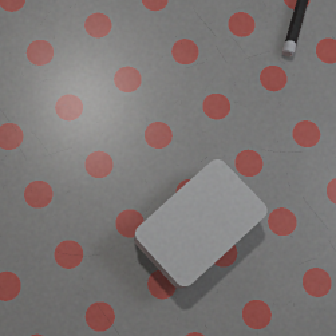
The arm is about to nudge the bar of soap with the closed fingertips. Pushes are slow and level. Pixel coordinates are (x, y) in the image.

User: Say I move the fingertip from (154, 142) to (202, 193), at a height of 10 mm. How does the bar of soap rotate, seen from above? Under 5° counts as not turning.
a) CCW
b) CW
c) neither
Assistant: b
